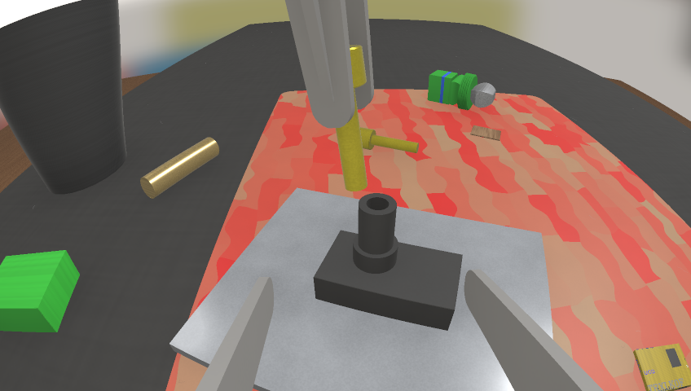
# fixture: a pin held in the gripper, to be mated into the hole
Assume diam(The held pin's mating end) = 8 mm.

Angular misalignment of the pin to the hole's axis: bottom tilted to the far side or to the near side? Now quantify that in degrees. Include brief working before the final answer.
Bottom at [356, 186]
20 mm back along its center line: [348, 132]
If it were straight, that would be at [356, 133]
The difference has a component of 1.9 px to the far side
At about 1.23 px/mm, that's 1.9 / 1.23 = 1.5 mm
Its rear end leans asin(1.5 / 20) = 4° that way, so its bottom points to the near side
Answer: Near side, 4°
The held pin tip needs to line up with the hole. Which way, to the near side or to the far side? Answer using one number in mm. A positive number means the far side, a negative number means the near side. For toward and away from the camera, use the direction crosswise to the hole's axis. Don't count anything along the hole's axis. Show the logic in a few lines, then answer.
Bottom at [356, 186], hole at [377, 203]
Gap along the axis ≈ 9.6 mm
Pushed straight in, it lands at [356, 208]
Its miss has a component of 5.2 px to the near side
Scale that way ≈ 1.56 px/mm
Offset = 5.2 / 1.56 = 3.3 mm
Answer: +3.3
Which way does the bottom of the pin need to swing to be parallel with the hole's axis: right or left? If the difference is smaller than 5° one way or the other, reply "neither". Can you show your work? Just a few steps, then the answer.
Bottom at [356, 186]
20 mm back along its center line: [348, 132]
If it were straight, that would be at [356, 133]
The difference has a component of 8.3 px left
At about 3.06 px/mm, that's 8.3 / 3.06 = 2.7 mm
Its rear end leans asin(2.7 / 20) = 8° that way, so its bottom points right
Answer: Left
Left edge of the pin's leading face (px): [345, 187]
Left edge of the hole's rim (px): [366, 203]
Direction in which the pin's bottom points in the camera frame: [0.15, 0.87, 0.47]
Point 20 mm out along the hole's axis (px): [379, 155]
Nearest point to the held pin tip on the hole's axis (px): [378, 181]
